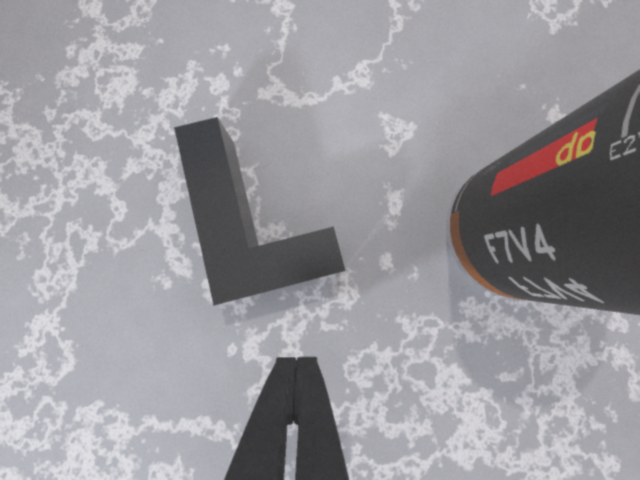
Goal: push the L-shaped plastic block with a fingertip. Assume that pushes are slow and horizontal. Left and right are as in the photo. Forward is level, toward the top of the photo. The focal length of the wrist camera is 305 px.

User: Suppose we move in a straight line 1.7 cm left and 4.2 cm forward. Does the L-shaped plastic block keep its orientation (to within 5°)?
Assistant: Yes.

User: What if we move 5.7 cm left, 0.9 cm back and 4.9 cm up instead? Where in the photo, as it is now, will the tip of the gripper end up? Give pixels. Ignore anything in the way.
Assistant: (85, 444)

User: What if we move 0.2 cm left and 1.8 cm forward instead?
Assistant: (293, 322)

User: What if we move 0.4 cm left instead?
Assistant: (287, 361)

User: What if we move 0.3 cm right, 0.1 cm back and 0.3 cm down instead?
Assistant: (304, 362)
